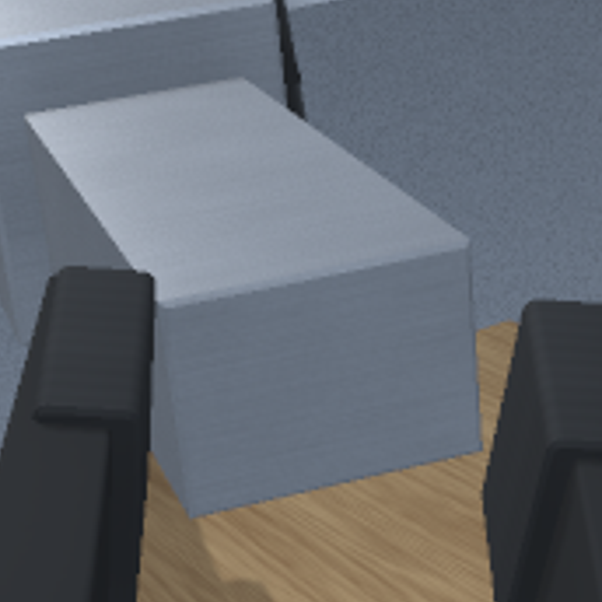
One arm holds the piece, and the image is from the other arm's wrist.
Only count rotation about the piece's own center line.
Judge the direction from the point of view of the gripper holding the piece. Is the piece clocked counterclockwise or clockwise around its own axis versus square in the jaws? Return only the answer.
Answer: Counterclockwise
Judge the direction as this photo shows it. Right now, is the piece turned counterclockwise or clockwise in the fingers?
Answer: Clockwise
